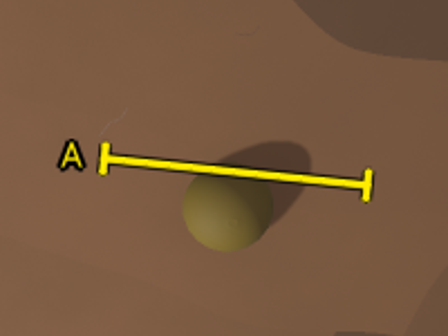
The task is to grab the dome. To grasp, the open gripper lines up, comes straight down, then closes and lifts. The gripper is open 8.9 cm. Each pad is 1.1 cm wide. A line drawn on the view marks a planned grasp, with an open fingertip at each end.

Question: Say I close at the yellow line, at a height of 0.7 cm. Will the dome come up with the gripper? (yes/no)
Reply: no
